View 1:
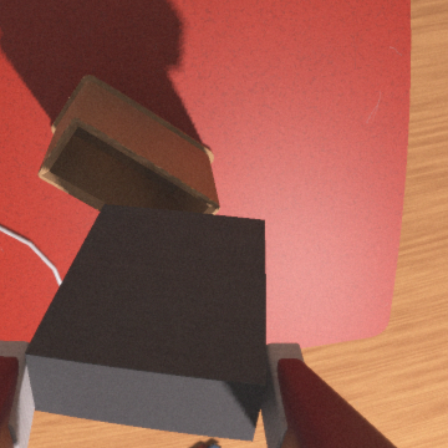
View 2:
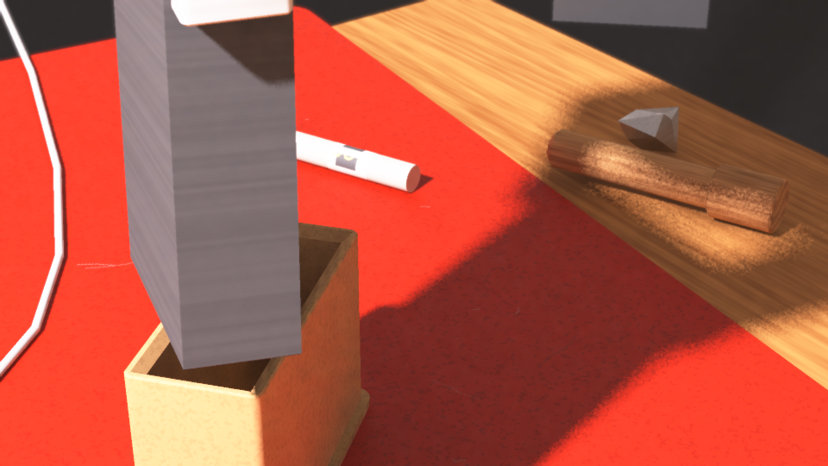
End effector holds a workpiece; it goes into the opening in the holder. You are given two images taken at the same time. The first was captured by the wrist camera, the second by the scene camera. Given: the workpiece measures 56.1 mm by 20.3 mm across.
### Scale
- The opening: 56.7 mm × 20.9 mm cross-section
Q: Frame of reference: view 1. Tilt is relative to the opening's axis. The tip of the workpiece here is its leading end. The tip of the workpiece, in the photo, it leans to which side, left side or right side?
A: right

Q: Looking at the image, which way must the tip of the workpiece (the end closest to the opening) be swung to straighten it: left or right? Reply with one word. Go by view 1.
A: left

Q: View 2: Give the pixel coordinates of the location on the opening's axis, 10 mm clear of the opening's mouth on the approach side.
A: (246, 254)

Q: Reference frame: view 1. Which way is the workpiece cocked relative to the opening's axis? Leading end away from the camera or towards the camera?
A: Away

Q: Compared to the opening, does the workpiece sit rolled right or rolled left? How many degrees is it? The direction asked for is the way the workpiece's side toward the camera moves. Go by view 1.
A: 34° left

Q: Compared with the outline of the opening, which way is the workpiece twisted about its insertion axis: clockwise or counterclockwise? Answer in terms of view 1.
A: It's twisted counterclockwise.

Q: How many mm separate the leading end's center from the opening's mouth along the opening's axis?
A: 12.4 mm

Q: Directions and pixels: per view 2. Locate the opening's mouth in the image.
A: (249, 296)

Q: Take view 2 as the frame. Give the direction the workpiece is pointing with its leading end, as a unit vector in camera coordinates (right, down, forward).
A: [0.00, 0.94, 0.34]

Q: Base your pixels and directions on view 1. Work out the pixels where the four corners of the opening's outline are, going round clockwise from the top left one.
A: (77, 128), (209, 208), (176, 247), (48, 173)

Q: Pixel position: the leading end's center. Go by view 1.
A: (182, 236)

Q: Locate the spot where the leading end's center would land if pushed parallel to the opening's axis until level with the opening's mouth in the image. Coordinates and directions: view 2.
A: (213, 357)

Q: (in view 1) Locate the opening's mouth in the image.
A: (130, 190)

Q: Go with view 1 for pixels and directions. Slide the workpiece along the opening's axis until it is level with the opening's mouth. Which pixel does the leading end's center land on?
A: (180, 218)

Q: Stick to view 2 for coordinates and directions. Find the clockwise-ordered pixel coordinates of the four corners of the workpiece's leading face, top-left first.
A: (130, 257), (230, 246), (301, 354), (183, 370)

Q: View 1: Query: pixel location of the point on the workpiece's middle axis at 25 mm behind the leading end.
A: (172, 275)

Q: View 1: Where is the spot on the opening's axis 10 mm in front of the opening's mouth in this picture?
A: (129, 204)

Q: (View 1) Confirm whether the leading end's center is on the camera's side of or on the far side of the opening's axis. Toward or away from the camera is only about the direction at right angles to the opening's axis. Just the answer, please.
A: Far side

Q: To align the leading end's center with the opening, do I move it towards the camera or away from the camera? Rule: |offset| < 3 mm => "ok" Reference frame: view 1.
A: Towards

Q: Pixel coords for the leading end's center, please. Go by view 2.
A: (209, 302)

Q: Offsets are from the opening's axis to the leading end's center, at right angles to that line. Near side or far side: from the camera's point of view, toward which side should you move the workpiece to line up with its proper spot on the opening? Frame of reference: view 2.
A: Far side
